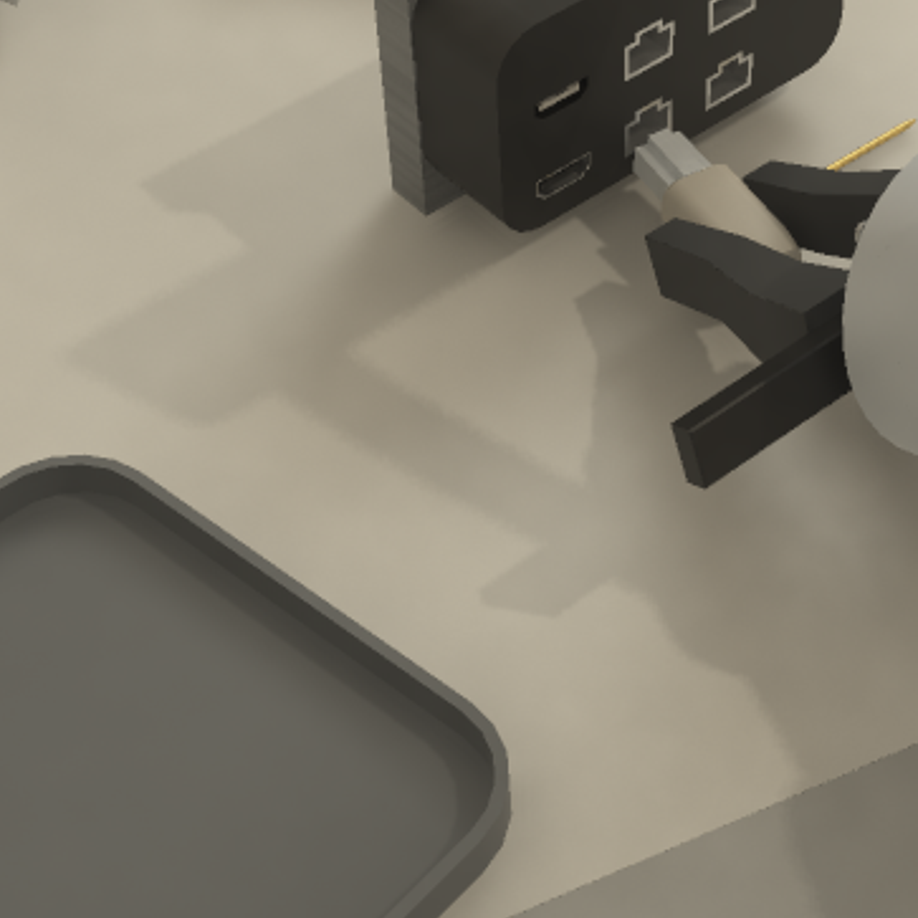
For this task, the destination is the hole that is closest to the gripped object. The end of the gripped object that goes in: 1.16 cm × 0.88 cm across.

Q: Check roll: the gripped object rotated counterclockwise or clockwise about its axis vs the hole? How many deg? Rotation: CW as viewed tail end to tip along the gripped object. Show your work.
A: Across its tip, its midline runs from (633, 158) to (677, 140)
Matched to the hole, that would run from (633, 159) to (677, 140)
So it's rolled about 1° clockwise
Answer: clockwise, 1°
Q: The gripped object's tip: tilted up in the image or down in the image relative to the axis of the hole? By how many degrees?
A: up, 9°
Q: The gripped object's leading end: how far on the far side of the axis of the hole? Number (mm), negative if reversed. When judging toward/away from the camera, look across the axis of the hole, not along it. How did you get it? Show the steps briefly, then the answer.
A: Tip at (655, 149), hole at (648, 128)
Gap along the axis ≈ 2.6 mm
Pushed straight in, it lands at (647, 144)
Its miss has a component of 8.7 px farther from the camera
Scale that way ≈ 2.57 px/mm
Offset = 8.7 / 2.57 = 3.4 mm
Answer: 3.4
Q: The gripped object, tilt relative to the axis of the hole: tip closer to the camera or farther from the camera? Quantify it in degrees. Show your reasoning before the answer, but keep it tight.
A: Tip at (655, 149)
20 mm back along its center line: (706, 205)
If it were straight, that would be at (718, 195)
The difference has a component of 2.3 px closer to the camera
At about 2.46 px/mm, that's 2.3 / 2.46 = 0.9 mm
Its tail end leans asin(0.9 / 20) = 3° that way, so its tip points farther from the camera
Answer: farther, 3°
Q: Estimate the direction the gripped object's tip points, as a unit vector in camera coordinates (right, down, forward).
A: [-0.54, -0.66, 0.52]
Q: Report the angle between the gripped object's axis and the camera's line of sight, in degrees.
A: 54°
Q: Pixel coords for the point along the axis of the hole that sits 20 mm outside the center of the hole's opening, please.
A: (710, 173)
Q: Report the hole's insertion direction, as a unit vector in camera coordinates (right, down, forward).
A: [-0.67, -0.55, 0.50]
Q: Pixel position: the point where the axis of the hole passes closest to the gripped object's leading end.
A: (656, 134)
